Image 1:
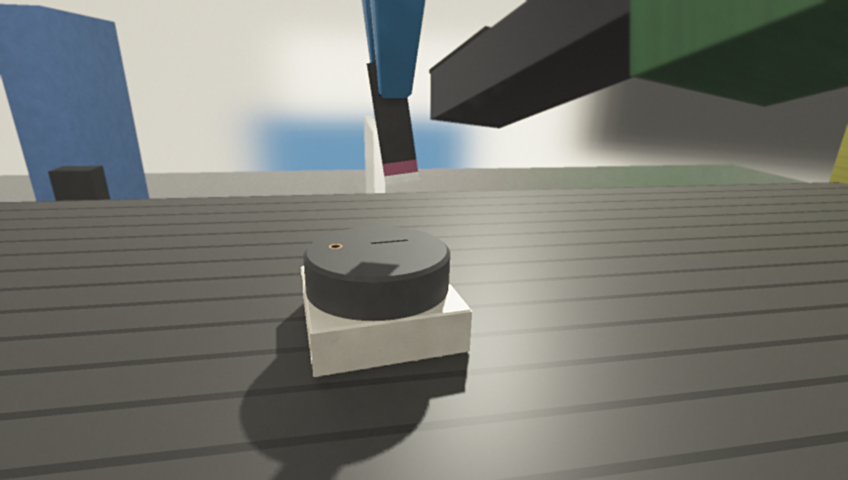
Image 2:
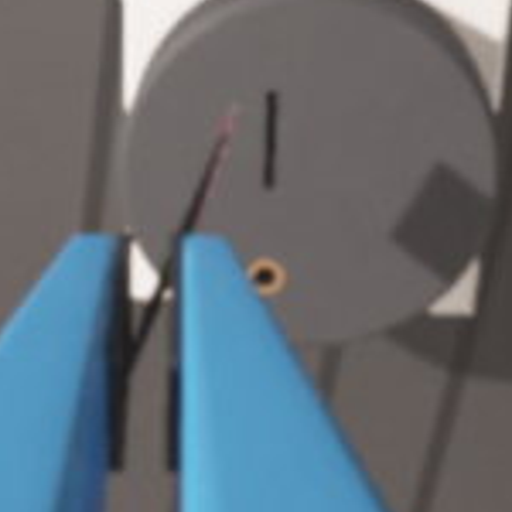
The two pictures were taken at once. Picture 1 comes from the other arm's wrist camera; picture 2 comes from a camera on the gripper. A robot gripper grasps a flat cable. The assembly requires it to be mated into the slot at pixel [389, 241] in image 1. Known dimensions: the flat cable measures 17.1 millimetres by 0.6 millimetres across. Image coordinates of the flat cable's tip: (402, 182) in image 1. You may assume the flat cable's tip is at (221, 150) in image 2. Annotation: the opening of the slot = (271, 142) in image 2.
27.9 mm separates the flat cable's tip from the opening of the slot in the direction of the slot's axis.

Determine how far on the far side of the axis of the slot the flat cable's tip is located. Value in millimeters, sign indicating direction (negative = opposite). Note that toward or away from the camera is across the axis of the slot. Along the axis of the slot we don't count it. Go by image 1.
+9.1
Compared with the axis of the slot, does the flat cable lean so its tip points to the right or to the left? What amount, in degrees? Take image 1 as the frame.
8 deg right
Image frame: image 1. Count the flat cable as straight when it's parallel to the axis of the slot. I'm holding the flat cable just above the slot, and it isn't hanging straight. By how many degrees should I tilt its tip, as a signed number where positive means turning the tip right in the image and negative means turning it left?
-8°
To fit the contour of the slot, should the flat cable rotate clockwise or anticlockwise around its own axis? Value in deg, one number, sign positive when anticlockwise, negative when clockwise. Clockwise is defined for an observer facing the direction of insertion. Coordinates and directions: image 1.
+15
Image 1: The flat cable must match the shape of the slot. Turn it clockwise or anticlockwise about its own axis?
anticlockwise
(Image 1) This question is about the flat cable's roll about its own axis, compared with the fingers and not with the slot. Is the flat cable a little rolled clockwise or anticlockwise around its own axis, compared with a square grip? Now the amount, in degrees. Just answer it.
14 deg clockwise
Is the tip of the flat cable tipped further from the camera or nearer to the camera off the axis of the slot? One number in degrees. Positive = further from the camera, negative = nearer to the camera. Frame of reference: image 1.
-6
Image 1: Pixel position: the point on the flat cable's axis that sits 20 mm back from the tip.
(396, 141)
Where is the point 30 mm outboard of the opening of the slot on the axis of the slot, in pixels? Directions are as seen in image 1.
(388, 182)
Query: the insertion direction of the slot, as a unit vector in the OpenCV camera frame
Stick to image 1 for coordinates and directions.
[-0.02, 0.94, 0.35]
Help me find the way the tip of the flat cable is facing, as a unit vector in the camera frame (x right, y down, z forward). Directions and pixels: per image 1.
[0.13, 0.96, 0.25]
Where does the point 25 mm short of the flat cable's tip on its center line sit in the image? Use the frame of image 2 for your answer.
(186, 230)
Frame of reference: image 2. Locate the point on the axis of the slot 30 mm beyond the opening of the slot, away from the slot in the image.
(266, 208)
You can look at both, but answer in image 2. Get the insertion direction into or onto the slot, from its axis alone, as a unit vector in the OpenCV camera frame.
[0.07, -0.45, 0.89]
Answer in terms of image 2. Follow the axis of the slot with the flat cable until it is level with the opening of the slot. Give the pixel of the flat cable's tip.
(230, 94)
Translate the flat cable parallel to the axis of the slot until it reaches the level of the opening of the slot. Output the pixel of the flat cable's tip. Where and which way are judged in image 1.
(402, 235)
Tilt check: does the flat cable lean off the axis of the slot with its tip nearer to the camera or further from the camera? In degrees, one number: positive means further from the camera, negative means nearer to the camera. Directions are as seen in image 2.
-7
